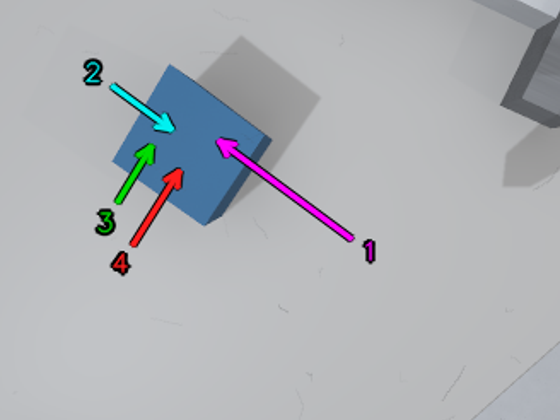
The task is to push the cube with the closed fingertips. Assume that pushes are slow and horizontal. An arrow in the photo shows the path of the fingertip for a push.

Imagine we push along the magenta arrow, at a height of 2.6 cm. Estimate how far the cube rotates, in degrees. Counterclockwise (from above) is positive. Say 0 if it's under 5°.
28
